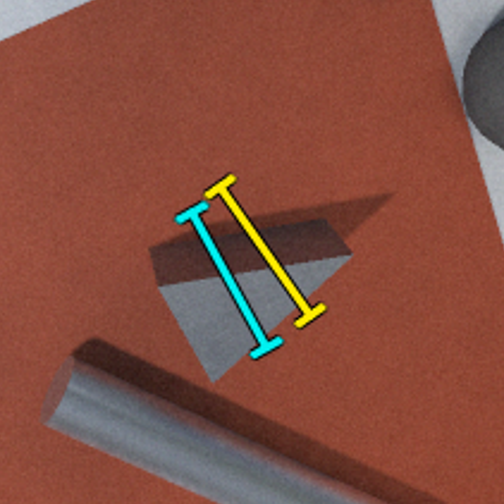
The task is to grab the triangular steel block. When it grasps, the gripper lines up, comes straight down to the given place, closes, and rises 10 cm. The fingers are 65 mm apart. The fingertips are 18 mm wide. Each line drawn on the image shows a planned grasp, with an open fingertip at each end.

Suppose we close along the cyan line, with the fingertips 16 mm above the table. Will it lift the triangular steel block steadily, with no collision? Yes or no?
Yes
